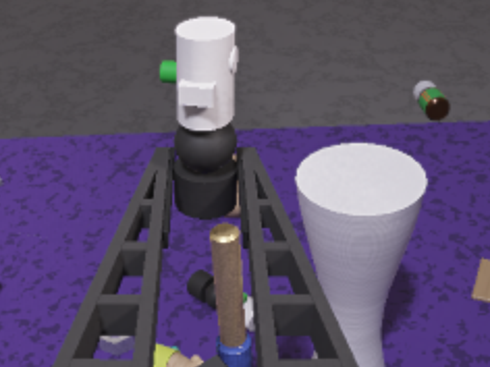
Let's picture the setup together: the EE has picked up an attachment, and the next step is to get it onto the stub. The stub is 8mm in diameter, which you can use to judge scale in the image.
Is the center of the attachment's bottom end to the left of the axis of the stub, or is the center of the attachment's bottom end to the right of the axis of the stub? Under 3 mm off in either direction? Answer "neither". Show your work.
Bottom at (205, 202), stub at (224, 230)
Gap along the axis ≈ 7.5 mm
Pushed straight on, it lands at (207, 225)
Its miss has a component of 15.9 px left
Scale that way ≈ 3.75 px/mm
Offset = 15.9 / 3.75 = 4.2 mm
Answer: left
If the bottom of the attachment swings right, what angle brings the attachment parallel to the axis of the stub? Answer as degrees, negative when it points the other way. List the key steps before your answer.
Bottom at (205, 202)
30 mm back along its center line: (205, 98)
If it were straight, that would be at (195, 100)
The difference has a component of 10.2 px right
At about 4.17 px/mm, that's 10.2 / 4.17 = 2.4 mm
Its rear end leans asin(2.4 / 30) = 5° that way, so its bottom points left
Answer: +5
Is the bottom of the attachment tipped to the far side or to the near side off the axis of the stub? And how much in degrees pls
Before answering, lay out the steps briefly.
Bottom at (205, 202)
30 mm back along its center line: (205, 98)
If it were straight, that would be at (195, 100)
The difference has a component of 1.6 px to the far side
At about 1.83 px/mm, that's 1.6 / 1.83 = 0.9 mm
Its rear end leans asin(0.9 / 30) = 2° that way, so its bottom points to the near side
Answer: 2° to the near side
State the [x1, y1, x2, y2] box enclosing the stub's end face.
[212, 223, 235, 237]
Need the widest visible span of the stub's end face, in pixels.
23
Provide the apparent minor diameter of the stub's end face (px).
14
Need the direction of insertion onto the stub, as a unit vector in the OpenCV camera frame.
[0.08, 0.87, 0.49]
